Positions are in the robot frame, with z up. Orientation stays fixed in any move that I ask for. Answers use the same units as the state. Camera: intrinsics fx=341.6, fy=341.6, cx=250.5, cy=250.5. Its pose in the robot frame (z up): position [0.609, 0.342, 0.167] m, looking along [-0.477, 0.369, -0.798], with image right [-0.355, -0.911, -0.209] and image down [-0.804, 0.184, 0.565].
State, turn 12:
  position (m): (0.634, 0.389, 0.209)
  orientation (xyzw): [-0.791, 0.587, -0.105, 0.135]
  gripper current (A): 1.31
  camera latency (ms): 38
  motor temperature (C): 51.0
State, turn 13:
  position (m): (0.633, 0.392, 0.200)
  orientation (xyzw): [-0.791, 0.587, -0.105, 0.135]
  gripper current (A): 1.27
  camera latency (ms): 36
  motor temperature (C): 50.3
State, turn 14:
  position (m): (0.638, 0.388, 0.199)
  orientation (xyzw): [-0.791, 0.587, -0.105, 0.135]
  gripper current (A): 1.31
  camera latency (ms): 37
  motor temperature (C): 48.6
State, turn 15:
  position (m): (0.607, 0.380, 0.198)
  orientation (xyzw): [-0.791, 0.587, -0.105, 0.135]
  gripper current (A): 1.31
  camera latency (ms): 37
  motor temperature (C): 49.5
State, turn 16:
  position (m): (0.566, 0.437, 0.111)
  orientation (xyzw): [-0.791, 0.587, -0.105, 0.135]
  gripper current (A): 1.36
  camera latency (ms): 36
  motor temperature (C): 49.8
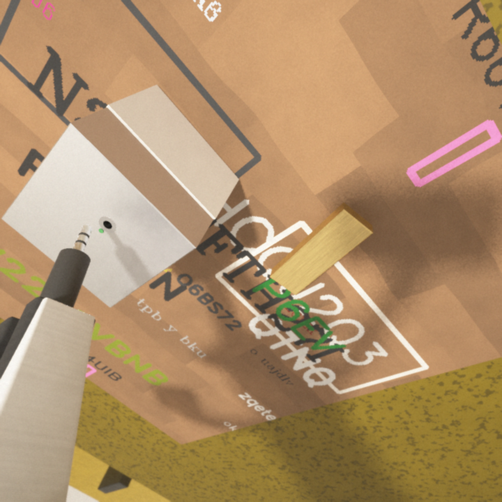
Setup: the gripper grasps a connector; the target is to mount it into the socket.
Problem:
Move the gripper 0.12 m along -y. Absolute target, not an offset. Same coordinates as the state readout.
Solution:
(0.566, 0.317, 0.111)
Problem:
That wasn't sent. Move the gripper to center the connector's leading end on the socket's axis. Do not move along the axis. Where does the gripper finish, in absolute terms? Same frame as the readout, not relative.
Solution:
(0.562, 0.437, 0.111)
